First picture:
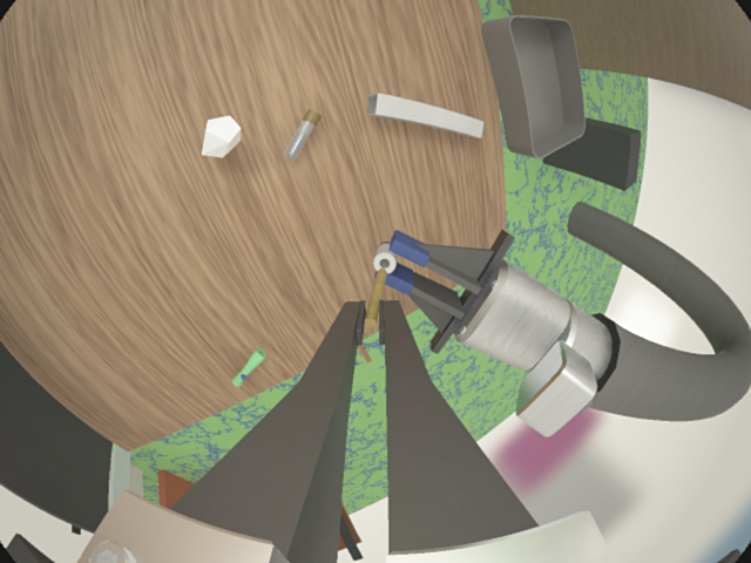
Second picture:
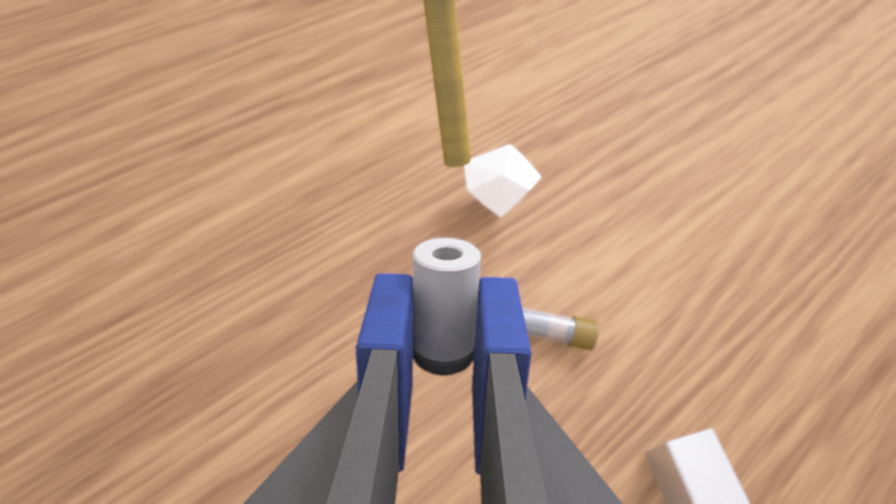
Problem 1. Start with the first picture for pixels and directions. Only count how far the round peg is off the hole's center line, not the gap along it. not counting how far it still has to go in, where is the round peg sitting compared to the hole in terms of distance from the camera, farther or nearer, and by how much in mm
nearer, 1.4 mm
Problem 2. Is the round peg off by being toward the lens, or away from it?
Toward the lens, 1.4 mm.
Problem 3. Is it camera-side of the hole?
Yes.
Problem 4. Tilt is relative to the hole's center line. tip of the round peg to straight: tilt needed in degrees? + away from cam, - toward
+9°
